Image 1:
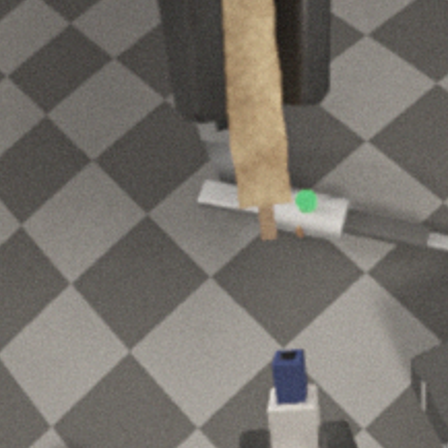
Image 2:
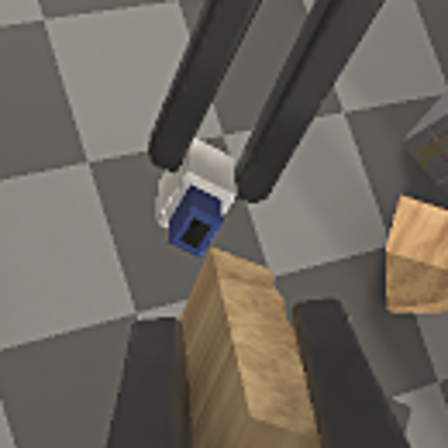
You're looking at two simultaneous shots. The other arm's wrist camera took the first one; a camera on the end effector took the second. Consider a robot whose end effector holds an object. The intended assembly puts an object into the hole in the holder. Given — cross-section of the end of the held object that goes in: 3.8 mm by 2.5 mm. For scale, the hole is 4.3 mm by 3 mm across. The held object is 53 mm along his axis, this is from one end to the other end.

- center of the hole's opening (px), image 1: (288, 355)
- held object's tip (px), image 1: (269, 235)
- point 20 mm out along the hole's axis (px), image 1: (276, 248)
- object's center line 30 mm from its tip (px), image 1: (248, 54)
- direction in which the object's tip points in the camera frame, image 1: [0.08, 0.83, 0.56]
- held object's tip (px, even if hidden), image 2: (219, 280)
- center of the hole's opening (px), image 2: (195, 233)
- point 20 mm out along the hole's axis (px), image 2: (195, 299)
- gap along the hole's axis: 23.6 mm
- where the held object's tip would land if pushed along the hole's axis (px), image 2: (216, 204)
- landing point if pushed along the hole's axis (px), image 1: (283, 367)
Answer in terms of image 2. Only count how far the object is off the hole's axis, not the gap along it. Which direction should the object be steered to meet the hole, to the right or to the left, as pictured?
It should be steered to the left.
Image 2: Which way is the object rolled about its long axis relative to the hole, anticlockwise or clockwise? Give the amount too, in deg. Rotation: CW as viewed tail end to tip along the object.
Unclear from this view: probably between 23° clockwise and 12° anticlockwise. A closer look or another angle would help.
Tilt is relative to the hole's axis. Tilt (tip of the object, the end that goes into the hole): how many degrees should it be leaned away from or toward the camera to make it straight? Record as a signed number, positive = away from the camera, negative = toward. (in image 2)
-8°
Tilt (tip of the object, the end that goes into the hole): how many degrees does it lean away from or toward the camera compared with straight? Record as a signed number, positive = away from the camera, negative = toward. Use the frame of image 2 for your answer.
8°
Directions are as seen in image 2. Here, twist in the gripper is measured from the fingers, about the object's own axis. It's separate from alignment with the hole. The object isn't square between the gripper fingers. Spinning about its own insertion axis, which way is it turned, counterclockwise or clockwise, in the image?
clockwise
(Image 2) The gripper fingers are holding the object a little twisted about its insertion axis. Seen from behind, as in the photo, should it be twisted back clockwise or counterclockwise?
Counterclockwise
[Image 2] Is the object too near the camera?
Yes
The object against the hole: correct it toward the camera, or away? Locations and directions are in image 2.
away
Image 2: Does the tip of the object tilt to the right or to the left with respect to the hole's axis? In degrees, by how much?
left, 4°
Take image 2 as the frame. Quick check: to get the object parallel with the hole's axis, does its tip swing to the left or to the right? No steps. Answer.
right
